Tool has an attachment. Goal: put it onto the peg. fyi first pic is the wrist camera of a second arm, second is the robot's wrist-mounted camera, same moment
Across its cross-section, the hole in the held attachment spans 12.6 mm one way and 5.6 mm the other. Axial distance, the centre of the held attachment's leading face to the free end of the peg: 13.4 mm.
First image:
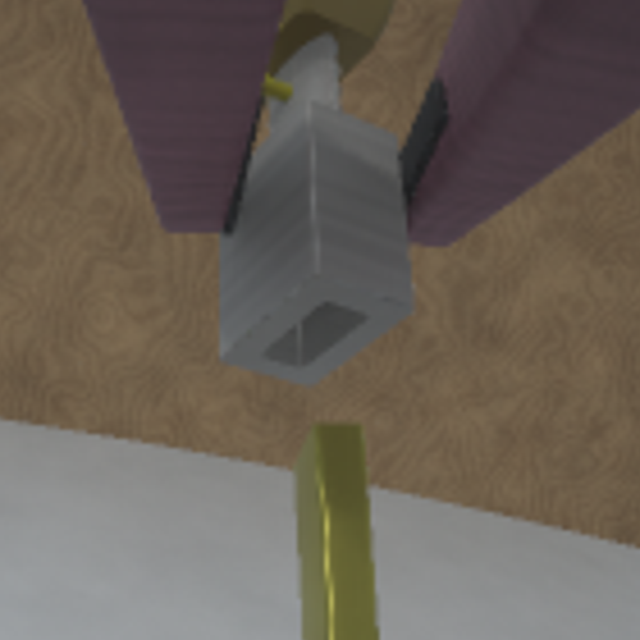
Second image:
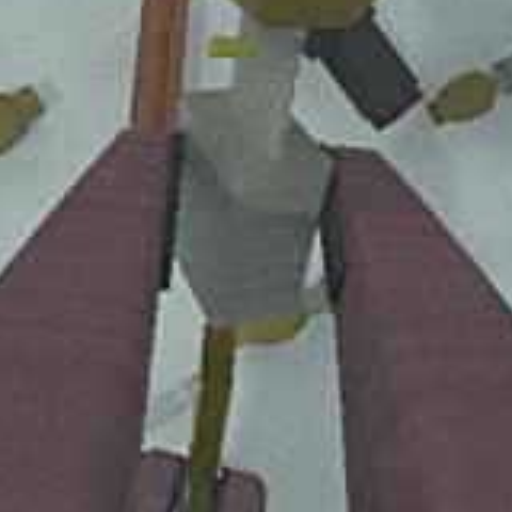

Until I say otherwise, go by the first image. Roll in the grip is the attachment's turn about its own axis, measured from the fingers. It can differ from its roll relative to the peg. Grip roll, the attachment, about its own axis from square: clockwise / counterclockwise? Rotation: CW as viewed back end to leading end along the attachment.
counterclockwise

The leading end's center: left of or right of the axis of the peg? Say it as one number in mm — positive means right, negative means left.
-0.6

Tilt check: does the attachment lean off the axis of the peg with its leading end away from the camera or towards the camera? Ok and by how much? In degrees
towards, 3°

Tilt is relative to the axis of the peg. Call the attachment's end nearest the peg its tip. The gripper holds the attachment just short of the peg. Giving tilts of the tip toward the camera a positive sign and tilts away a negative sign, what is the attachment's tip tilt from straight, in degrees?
+3°

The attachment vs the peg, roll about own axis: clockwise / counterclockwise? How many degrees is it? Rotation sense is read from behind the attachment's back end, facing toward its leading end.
counterclockwise, 22°

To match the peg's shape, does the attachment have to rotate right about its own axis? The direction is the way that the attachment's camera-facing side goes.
no

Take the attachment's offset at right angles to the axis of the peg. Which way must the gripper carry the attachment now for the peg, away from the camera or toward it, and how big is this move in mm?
Toward the camera, 2.6 mm.

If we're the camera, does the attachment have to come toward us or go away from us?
toward us

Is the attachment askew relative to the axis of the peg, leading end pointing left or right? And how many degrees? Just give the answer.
left, 1°

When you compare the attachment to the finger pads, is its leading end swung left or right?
left
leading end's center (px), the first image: (313, 336)
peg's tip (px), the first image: (327, 447)
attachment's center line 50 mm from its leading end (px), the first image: (298, 10)
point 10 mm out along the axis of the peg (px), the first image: (320, 354)
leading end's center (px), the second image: (227, 274)
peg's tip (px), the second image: (218, 353)
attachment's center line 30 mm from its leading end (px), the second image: (262, 73)
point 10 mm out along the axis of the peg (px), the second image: (225, 306)
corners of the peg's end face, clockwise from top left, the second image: (203, 323), (234, 325), (234, 386), (200, 383)
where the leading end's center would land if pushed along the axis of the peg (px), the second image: (218, 340)
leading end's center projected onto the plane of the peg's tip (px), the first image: (321, 457)

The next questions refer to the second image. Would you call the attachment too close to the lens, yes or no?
No

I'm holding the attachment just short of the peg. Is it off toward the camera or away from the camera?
It's off away from the camera.
